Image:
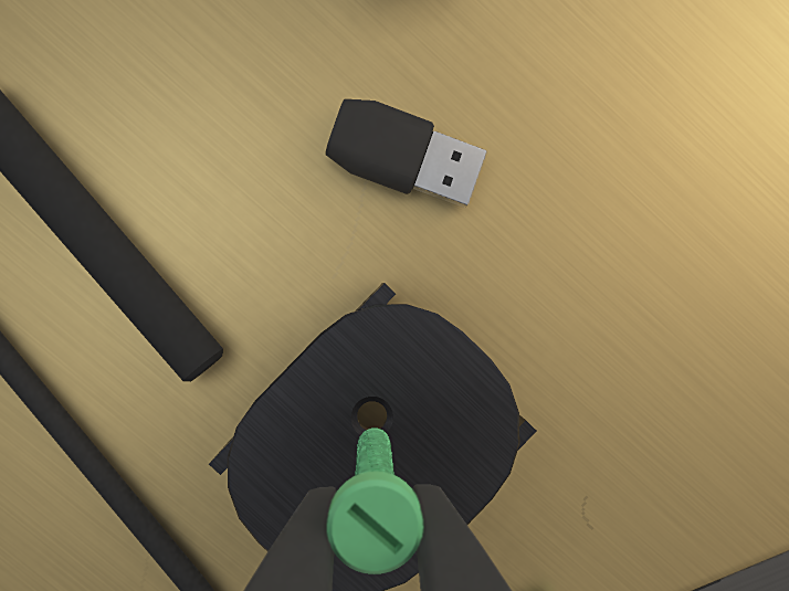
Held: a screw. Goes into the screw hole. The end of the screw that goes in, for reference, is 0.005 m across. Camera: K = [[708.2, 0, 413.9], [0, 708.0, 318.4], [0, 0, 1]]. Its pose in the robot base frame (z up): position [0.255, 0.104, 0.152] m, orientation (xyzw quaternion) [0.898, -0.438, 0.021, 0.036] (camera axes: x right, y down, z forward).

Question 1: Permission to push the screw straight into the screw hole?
Yes. It's lined up and straight, so slide it straight in.
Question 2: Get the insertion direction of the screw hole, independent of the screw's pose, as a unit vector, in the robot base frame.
[0.00, 0.00, -1.00]
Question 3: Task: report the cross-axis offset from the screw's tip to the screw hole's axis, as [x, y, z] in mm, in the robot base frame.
[-0.1, 0.1, 0.0]
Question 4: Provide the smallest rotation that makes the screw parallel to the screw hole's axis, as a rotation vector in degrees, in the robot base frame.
[0, 0, 0]
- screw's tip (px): (374, 443)
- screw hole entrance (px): (372, 417)
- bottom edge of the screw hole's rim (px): (372, 432)
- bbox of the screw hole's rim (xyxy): [357, 402, 387, 432]
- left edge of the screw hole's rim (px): (357, 417)
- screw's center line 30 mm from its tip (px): (374, 504)
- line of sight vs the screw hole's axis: 11 deg
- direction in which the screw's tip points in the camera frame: [-0.06, -0.05, 1.00]
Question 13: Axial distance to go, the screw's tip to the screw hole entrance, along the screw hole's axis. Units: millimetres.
Unclear from nearly end-on: probably 13 to 27 mm. A side view would help.
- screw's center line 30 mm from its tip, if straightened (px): (377, 504)
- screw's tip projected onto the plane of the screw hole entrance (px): (372, 417)
